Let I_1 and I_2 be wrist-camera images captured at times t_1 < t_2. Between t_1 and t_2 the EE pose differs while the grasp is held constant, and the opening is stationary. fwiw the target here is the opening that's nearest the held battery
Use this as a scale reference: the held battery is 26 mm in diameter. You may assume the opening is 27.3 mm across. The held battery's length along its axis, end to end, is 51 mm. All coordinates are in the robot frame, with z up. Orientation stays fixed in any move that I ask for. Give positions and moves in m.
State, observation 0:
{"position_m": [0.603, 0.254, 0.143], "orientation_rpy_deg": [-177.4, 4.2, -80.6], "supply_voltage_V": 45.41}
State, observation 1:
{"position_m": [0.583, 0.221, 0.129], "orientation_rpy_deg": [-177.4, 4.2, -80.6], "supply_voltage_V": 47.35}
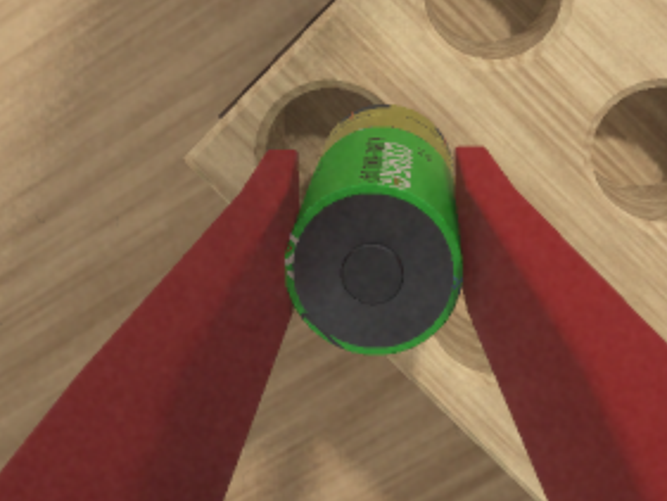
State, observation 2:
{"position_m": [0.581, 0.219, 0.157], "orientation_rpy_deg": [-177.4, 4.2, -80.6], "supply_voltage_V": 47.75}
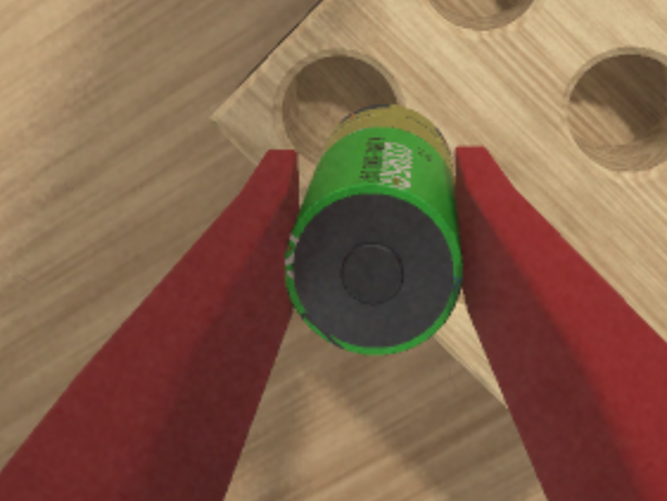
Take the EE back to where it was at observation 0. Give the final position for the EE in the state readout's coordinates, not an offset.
[0.603, 0.254, 0.143]
